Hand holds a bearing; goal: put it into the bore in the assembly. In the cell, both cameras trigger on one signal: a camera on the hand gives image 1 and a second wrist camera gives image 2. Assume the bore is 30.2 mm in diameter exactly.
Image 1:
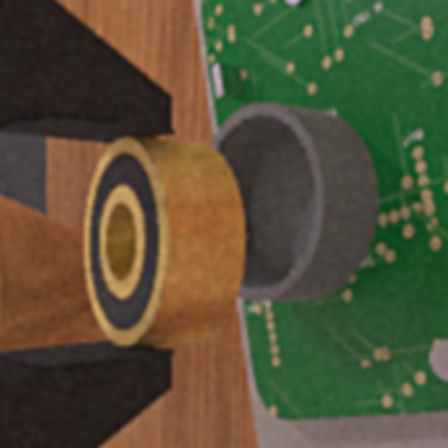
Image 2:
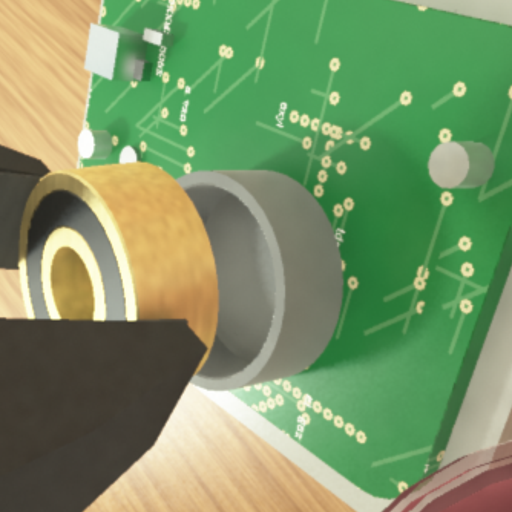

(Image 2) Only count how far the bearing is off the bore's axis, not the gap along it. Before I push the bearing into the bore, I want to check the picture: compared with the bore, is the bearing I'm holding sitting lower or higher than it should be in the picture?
higher
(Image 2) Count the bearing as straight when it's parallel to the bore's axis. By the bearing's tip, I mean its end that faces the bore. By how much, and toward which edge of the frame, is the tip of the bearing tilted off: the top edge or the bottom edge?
4.4° toward the top edge
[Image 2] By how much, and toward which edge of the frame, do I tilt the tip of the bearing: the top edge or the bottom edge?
4.4° toward the bottom edge
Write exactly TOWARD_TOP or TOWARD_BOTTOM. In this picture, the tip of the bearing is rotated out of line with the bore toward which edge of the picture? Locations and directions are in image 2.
TOWARD_TOP
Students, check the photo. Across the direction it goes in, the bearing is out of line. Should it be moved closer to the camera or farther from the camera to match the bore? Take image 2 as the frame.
Farther
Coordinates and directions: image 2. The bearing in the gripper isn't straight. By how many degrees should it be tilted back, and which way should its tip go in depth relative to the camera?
4.5°, tip away from the camera
